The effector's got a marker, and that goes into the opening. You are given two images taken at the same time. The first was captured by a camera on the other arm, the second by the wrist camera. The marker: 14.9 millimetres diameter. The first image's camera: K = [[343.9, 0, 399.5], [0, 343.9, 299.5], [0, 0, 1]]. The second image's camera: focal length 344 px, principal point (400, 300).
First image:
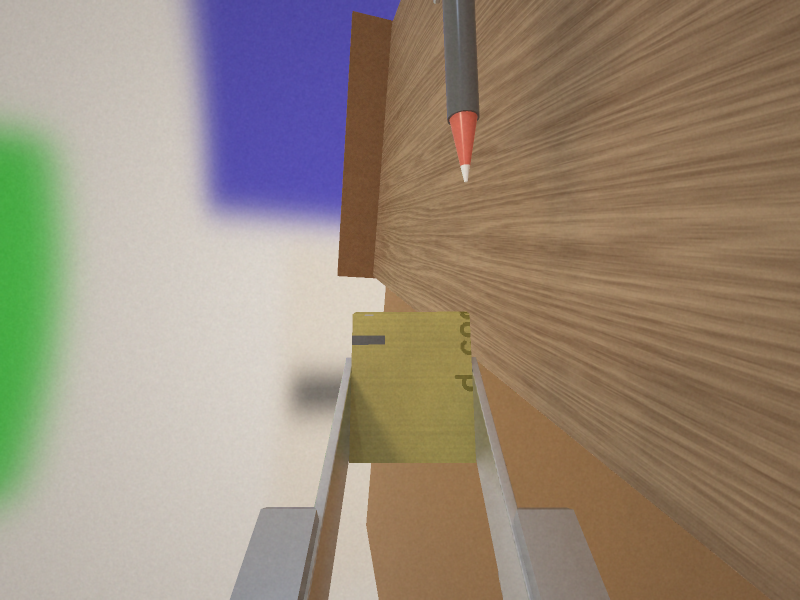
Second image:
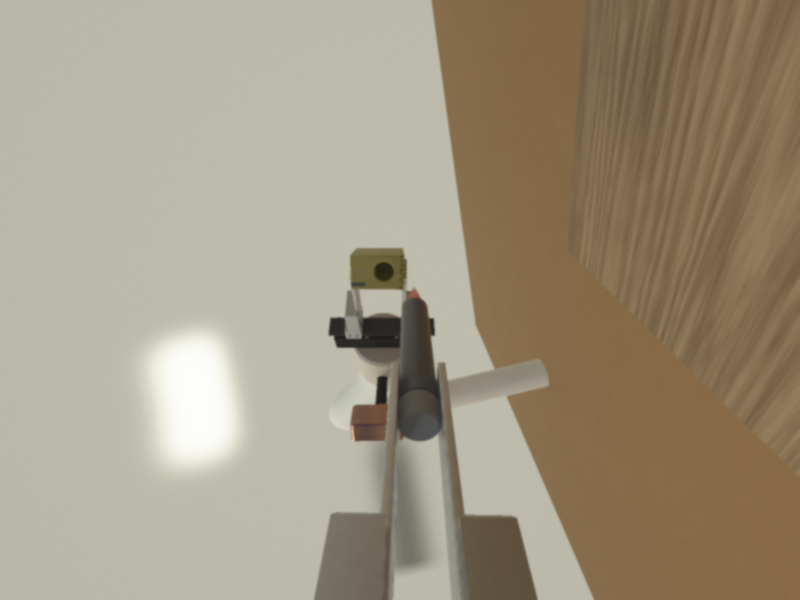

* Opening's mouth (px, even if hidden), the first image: (423, 317)
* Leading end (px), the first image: (465, 182)
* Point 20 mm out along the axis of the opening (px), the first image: (422, 272)
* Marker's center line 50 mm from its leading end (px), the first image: (461, 75)
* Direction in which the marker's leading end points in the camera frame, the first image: [0.04, 1.00, -0.01]
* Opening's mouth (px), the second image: (384, 271)
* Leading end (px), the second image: (413, 287)
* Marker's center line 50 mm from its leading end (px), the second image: (415, 327)
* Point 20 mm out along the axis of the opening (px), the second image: (383, 276)
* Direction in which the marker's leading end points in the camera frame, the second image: [0.02, -0.44, 0.90]
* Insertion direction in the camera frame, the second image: [-0.02, -0.26, 0.96]
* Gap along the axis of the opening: 63.6 mm
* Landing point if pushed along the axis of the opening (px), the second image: (409, 270)
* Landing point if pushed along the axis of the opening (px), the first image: (472, 317)
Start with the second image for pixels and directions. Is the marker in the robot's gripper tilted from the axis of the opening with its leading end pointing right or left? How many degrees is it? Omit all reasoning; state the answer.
Right, 2°
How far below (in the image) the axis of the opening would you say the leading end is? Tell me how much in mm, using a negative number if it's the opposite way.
-1.2
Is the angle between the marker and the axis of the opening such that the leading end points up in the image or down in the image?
Up
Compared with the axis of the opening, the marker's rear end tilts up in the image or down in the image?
Down
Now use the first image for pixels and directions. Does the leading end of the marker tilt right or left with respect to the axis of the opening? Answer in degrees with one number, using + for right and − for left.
1
